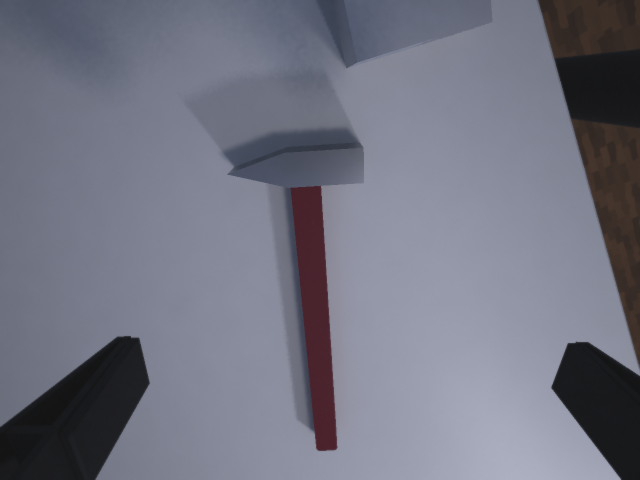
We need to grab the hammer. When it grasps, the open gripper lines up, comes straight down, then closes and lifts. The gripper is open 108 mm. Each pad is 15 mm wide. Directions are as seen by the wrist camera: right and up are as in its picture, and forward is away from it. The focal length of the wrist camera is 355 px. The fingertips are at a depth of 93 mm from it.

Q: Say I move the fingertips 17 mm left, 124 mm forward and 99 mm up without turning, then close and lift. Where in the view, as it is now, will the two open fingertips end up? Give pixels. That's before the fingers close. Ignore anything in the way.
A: (217, 129) and (394, 132)

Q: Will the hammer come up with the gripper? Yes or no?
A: No

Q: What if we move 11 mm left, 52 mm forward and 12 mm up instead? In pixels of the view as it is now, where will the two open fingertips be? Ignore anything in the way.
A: (182, 286) and (446, 290)
